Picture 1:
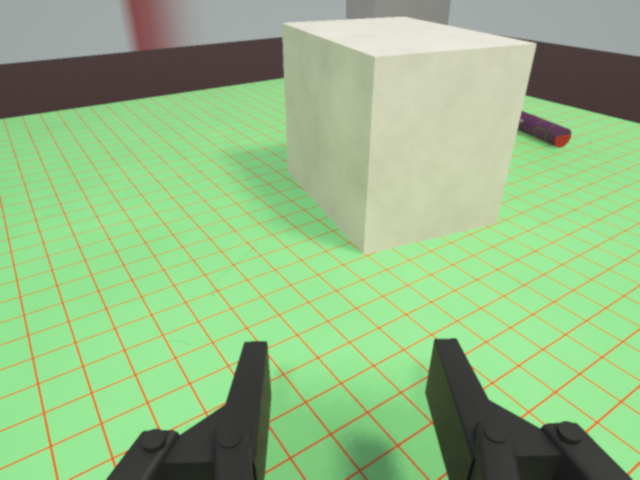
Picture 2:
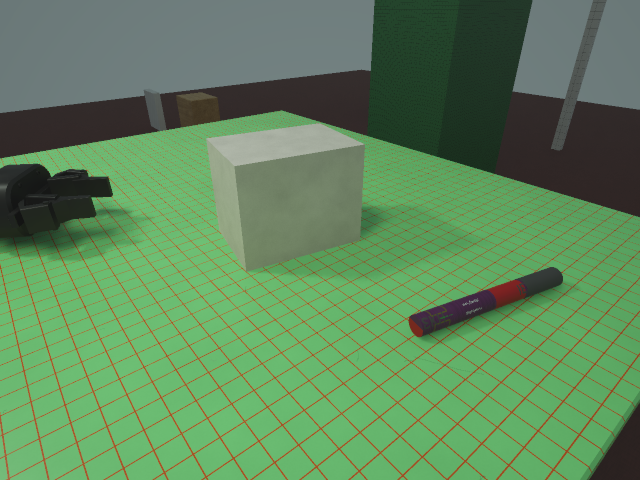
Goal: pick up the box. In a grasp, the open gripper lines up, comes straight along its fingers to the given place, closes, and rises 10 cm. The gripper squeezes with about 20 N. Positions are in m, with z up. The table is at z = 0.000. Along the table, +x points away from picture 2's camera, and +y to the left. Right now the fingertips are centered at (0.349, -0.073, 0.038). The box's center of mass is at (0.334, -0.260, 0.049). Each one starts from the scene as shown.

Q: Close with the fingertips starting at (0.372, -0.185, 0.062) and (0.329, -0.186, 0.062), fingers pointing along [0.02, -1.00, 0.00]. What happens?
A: The fingers miss it, and close on air.

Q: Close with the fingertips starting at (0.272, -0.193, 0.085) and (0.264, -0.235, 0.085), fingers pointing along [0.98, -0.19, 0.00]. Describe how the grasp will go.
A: The fingers miss it, and close on air.

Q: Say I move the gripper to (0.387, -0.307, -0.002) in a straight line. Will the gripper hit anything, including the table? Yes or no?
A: Yes
